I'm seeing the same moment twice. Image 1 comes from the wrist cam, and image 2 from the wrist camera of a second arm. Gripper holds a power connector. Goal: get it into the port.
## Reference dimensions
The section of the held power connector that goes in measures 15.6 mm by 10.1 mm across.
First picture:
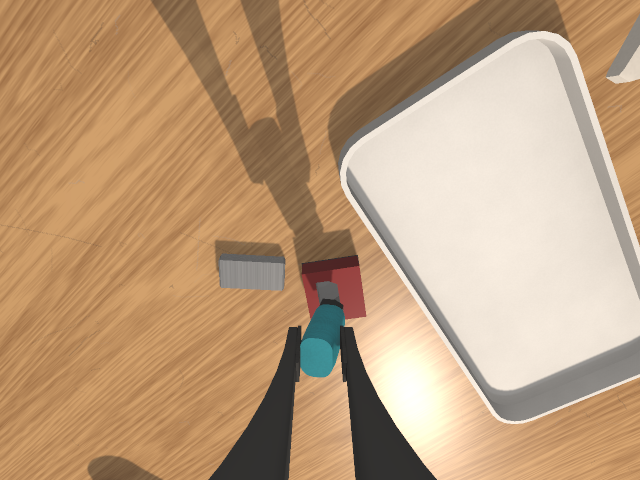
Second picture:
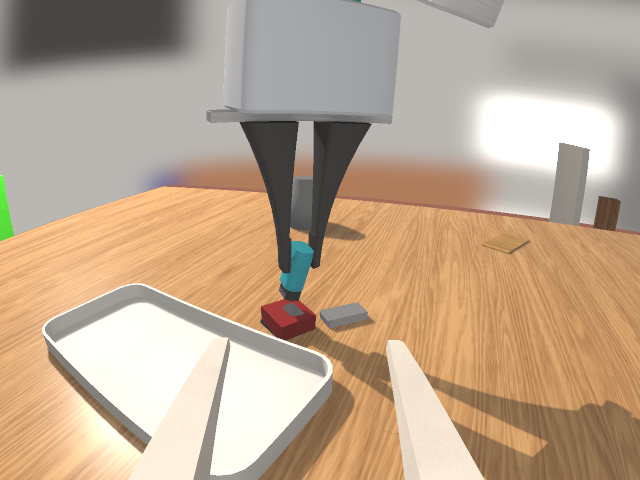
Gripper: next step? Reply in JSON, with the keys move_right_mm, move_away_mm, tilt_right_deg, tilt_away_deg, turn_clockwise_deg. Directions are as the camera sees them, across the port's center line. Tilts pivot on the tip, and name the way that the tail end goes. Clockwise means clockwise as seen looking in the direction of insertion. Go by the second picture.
{"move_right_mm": 3.5, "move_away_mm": -3.1, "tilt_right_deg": -13, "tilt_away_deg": 0, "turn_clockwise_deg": -9}

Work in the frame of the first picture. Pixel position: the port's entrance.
[328, 295]

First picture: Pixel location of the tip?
[333, 314]

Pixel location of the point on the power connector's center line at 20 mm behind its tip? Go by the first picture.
[325, 334]

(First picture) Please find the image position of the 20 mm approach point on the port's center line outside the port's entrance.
[329, 317]

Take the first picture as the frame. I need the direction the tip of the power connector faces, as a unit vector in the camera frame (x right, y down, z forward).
[0.20, -0.28, 0.94]

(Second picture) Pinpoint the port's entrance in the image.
[292, 309]

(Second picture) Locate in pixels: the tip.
[287, 294]

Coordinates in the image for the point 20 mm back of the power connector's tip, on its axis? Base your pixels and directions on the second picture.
[295, 270]

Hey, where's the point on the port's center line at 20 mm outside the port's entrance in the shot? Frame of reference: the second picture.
[293, 286]

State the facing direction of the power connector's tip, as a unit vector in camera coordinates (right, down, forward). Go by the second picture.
[-0.28, 0.88, 0.38]

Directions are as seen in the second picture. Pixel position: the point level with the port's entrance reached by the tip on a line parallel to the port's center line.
[287, 307]

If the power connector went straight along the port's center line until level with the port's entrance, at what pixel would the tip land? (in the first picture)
[332, 303]
